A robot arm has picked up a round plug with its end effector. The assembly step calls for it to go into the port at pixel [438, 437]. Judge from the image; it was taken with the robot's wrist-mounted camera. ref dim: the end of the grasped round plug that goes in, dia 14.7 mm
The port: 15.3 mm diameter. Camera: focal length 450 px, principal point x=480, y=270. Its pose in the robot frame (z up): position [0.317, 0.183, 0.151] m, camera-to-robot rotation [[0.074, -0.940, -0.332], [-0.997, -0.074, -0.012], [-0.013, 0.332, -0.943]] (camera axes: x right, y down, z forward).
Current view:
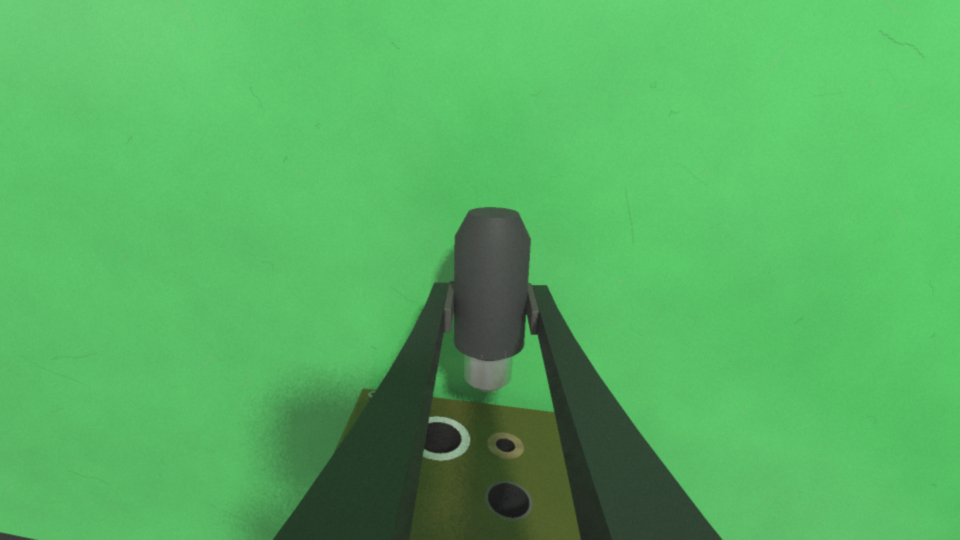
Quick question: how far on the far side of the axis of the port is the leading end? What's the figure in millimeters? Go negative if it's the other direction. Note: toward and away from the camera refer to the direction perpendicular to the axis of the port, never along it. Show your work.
Leading end at x=487, y=381, port at x=438, y=437
Gap along the axis ≈ 25.3 mm
Pushed straight in, it lands at x=476, y=447
Its miss has a component of 4.9 px to the near side
Scale that way ≈ 2.11 px/mm
Offset = 4.9 / 2.11 = 2.3 mm
=> -2.3

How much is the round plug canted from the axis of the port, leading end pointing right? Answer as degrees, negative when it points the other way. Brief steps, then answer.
Leading end at x=487, y=381
50 mm back along its center line: x=493, y=224
If it were straight, that would be at x=513, y=225
The difference has a component of 20.5 px left
At about 3.68 px/mm, that's 20.5 / 3.68 = 5.6 mm
Its back end leans asin(5.6 / 50) = 6° that way, so its leading end points right
=> 6

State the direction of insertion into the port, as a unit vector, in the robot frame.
[-1.00, 0.06, 0.00]

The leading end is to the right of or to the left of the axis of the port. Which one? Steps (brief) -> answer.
Leading end at x=487, y=381, port at x=438, y=437
Gap along the axis ≈ 25.3 mm
Pushed straight in, it lands at x=476, y=447
Its miss has a component of 38.9 px right
Scale that way ≈ 3.03 px/mm
Offset = 38.9 / 3.03 = 12.8 mm
=> right

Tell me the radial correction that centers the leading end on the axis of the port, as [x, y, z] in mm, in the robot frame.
[0.8, 12.7, -2.9]

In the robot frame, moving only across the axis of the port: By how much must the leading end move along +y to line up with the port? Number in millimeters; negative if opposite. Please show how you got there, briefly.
Move right ≈ -12.8 mm, along [-0.06, -1.00, 0.04]
Move to the far side ≈ 2.3 mm, along [0.00, -0.04, -1.00]
y: -12.8 × -1.0 + 2.3 × -0.04 = 12.7 mm
=> 12.7
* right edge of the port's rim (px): x=461, y=440
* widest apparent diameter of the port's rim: 46 px
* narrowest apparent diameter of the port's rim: 31 px
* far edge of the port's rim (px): x=442, y=422
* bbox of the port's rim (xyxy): [415, 421, 461, 453]
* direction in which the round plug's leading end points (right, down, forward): [-0.02, 0.94, 0.34]
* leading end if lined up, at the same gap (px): x=447, y=371
